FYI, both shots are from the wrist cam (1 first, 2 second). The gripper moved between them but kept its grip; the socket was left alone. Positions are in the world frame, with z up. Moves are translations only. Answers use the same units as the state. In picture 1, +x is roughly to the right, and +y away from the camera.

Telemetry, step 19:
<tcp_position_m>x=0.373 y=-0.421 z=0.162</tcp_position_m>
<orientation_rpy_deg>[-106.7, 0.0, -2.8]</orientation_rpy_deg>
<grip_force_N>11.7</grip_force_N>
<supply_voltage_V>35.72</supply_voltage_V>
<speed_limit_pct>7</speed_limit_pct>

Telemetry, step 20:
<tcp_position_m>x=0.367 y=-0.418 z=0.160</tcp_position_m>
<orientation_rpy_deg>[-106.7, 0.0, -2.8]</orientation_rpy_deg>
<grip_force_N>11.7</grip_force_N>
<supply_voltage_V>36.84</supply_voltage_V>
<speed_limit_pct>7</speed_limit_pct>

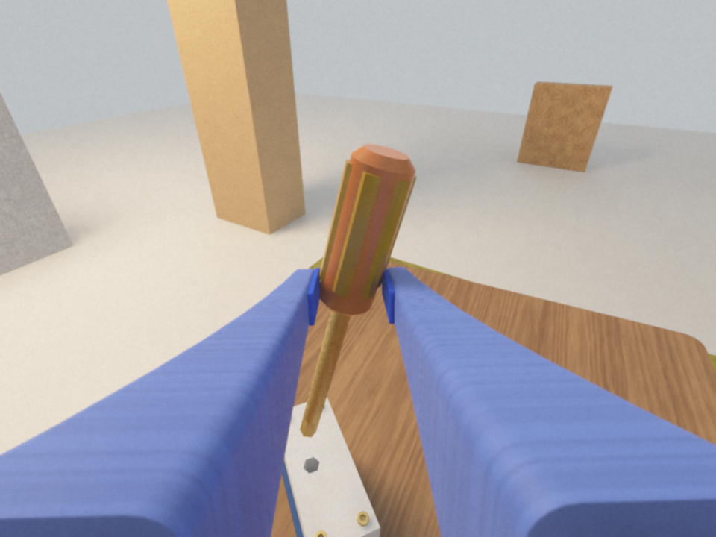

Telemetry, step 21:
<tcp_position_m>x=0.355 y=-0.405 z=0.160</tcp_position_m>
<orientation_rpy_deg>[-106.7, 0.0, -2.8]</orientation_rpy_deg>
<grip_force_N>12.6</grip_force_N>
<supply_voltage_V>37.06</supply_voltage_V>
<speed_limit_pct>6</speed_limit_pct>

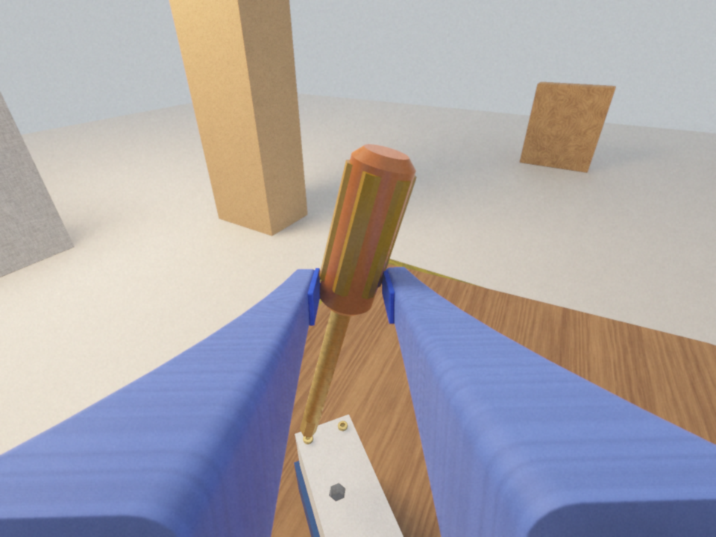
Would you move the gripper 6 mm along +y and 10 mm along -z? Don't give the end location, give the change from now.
x=0.000 y=0.006 z=-0.010

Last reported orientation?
[-106.7, 0.0, -2.8]

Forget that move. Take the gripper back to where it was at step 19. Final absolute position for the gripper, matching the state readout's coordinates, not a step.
x=0.373 y=-0.421 z=0.162
